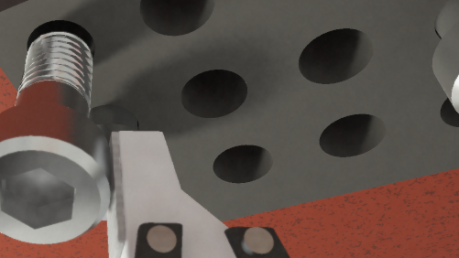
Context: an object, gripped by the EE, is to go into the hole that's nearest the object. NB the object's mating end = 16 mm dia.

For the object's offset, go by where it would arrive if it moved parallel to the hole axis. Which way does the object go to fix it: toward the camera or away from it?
Toward the camera, 1.5 mm.
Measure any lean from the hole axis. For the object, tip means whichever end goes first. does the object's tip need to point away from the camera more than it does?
no
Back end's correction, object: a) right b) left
a
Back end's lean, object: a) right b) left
b
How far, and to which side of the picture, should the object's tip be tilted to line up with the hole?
2° to the left
